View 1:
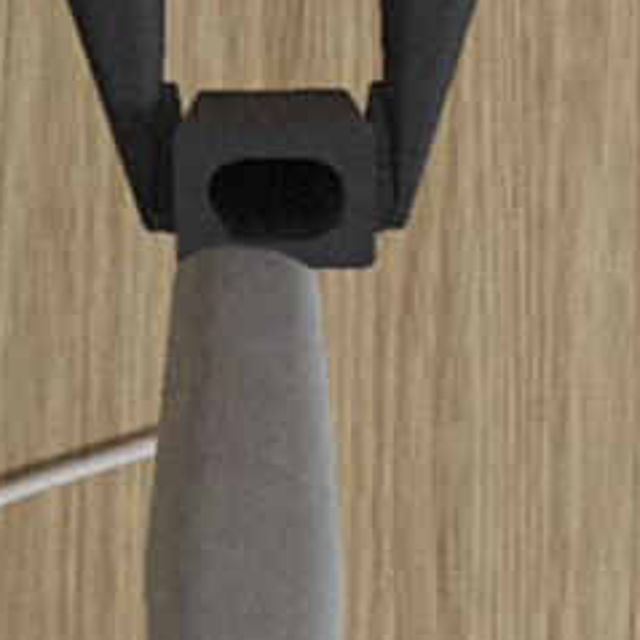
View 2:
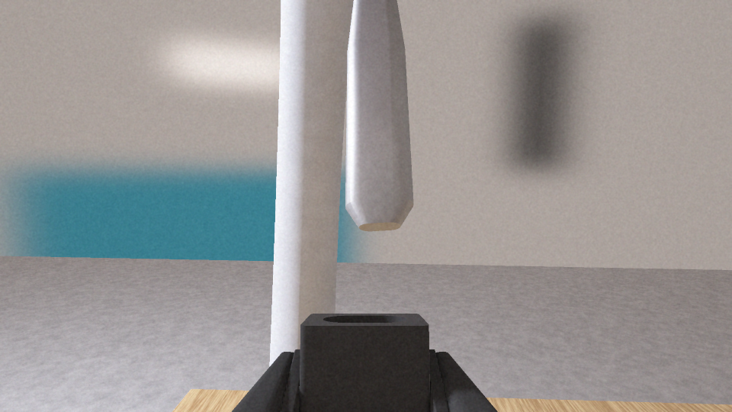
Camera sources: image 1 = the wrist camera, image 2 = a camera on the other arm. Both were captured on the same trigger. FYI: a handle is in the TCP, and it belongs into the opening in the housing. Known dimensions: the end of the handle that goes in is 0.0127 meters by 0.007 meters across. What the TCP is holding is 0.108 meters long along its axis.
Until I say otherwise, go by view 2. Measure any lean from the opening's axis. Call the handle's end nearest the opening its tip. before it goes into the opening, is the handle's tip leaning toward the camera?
yes

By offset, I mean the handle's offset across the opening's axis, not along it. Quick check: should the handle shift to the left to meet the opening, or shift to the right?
It should shift to the left.

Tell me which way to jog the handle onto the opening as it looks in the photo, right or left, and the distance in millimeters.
Left, 2.6 millimeters

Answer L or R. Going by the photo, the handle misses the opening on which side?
R

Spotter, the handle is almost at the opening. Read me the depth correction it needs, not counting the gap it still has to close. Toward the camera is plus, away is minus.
+3.5 mm

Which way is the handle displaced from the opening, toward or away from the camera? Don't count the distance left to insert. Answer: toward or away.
away
